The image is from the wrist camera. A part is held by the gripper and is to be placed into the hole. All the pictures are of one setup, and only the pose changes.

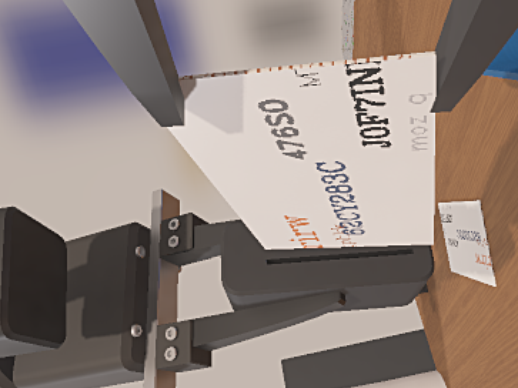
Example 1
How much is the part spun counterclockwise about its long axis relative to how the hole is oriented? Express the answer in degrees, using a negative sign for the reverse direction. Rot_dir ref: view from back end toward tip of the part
-8
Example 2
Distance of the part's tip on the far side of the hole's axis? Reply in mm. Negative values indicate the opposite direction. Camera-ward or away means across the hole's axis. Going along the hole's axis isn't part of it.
-6.5
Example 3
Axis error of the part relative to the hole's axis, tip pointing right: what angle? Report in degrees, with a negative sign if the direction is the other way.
+13
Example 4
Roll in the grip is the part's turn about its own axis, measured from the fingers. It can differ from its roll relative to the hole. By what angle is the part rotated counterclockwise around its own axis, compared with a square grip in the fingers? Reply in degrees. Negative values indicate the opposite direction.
-8

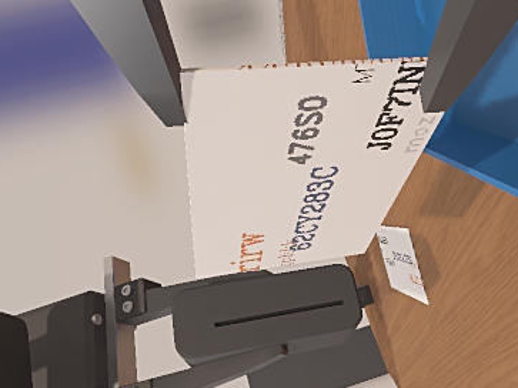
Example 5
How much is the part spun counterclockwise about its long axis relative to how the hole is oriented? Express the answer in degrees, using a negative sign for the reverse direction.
+1
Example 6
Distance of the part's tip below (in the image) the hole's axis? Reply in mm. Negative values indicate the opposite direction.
0.0
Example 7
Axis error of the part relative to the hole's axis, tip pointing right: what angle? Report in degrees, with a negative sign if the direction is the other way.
-5
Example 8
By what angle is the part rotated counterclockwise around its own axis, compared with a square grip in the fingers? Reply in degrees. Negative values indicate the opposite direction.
+8

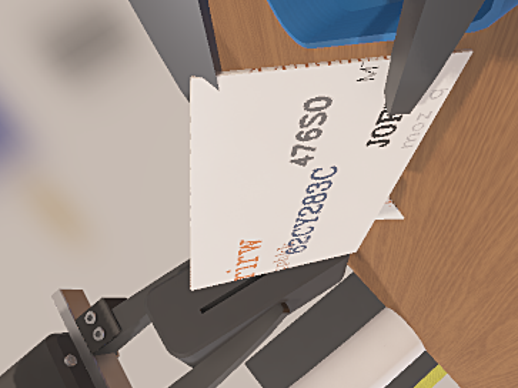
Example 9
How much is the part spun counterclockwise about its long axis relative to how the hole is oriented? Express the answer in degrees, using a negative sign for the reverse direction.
-15
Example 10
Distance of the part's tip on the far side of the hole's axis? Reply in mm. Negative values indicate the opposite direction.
-10.2
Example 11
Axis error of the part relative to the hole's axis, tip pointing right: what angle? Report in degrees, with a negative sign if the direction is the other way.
-11
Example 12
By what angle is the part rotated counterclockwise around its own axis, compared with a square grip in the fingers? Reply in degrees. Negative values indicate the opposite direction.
+14

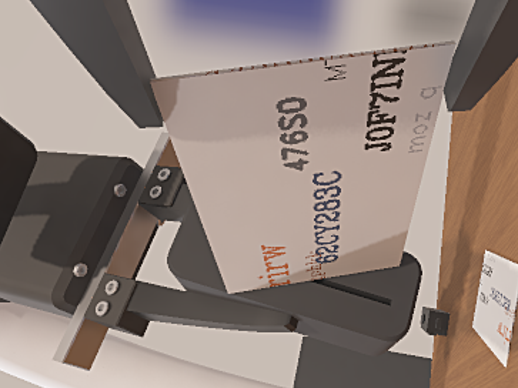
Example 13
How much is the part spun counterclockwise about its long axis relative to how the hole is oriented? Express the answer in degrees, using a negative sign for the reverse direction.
+26
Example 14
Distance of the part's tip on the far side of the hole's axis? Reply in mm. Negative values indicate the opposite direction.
-0.4
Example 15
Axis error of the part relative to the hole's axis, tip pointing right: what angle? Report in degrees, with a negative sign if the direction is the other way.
+4
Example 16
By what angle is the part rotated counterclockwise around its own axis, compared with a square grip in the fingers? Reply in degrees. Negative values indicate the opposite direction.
+4

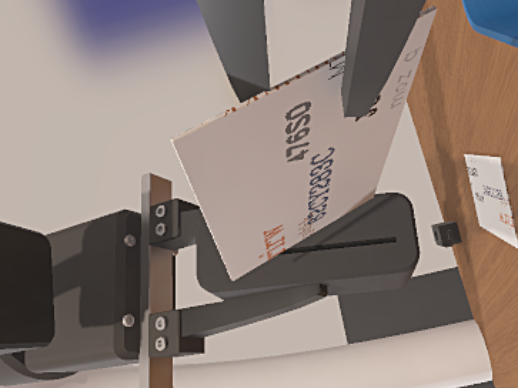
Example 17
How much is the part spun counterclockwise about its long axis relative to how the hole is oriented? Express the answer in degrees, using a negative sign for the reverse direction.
+28
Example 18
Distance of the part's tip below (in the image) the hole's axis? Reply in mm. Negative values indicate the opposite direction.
+0.2
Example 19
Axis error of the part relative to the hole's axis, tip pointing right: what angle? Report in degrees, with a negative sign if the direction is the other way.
-7
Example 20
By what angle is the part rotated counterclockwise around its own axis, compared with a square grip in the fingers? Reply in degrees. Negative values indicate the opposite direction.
+28

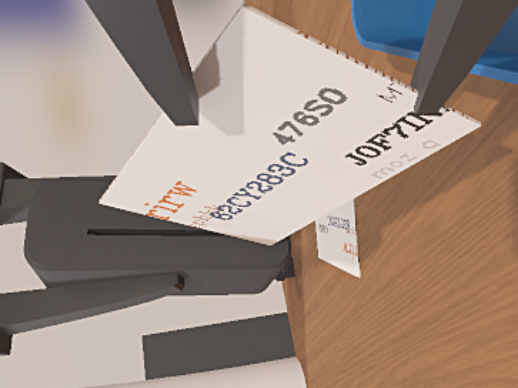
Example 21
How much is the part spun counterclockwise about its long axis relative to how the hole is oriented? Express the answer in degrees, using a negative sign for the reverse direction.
-7
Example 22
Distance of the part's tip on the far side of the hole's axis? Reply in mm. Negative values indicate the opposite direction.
-0.4
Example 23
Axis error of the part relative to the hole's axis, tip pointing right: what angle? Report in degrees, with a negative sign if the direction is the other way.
-19
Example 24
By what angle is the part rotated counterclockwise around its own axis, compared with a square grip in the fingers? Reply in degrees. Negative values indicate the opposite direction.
-7

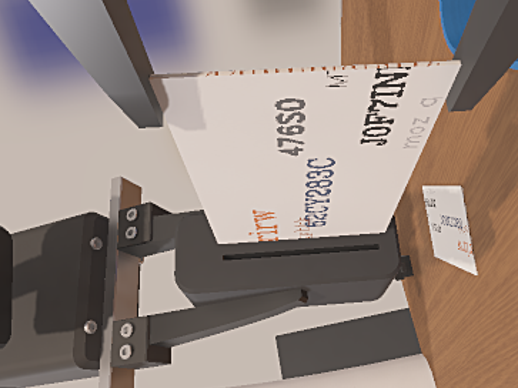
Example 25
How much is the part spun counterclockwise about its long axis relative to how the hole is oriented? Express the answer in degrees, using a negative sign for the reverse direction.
0
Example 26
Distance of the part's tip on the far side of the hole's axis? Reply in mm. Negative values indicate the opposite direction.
0.0
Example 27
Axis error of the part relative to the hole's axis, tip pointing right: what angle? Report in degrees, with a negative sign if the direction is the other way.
0
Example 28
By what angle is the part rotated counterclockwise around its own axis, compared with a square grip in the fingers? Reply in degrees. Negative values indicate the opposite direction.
0

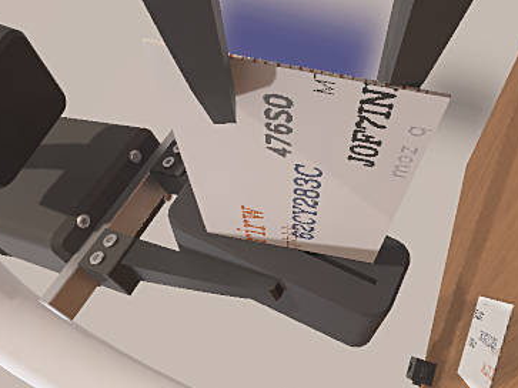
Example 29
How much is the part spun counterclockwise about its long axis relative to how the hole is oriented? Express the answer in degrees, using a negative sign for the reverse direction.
+15
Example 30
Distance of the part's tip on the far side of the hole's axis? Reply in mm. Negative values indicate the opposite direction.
-0.6
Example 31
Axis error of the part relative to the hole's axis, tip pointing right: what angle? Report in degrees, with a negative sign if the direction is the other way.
+1
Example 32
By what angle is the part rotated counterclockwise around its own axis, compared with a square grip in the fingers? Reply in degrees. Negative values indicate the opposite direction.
-15
